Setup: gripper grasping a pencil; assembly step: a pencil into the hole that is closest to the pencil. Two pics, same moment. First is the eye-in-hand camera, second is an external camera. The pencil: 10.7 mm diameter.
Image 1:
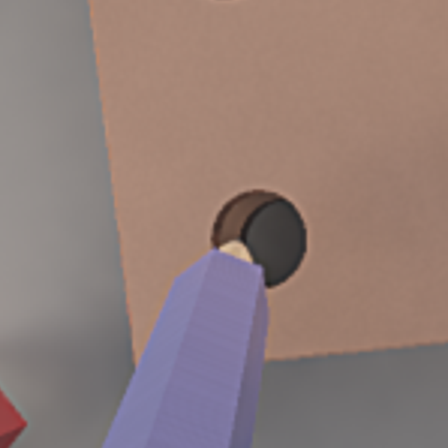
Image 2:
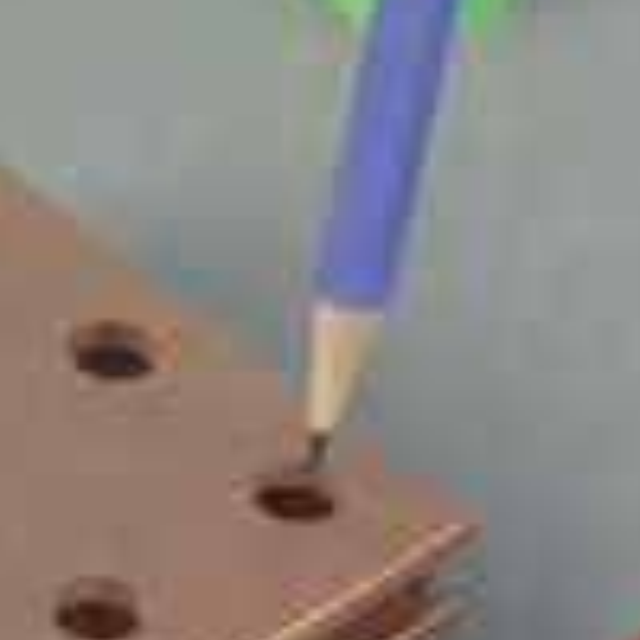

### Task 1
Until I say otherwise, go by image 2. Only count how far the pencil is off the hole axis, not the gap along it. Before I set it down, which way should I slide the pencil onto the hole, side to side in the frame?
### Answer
Left
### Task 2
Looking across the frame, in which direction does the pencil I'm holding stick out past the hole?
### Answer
To the right.
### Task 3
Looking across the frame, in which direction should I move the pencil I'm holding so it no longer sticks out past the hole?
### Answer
To the left.
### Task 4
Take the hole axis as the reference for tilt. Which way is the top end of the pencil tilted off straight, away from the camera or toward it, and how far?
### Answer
Away from the camera, 17.0 degrees
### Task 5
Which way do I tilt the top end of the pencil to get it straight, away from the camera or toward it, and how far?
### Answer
Toward the camera, 17.0 degrees
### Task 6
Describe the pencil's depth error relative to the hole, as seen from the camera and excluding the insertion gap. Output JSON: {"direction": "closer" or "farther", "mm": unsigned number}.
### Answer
{"direction": "closer", "mm": 0.8}
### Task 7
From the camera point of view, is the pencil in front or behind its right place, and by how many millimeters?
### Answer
In front, 0.8 mm
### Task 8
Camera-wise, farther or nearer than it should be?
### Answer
Nearer
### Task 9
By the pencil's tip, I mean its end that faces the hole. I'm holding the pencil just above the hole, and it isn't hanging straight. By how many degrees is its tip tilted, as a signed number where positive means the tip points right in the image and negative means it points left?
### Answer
-4.4°
